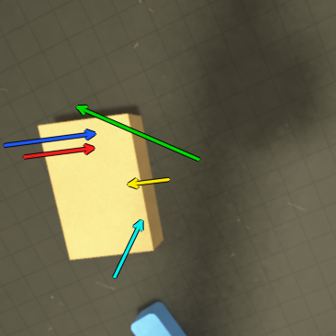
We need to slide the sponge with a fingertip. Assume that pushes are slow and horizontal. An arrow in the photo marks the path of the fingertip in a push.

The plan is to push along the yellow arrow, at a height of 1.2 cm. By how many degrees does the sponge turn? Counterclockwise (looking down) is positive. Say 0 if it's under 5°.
0
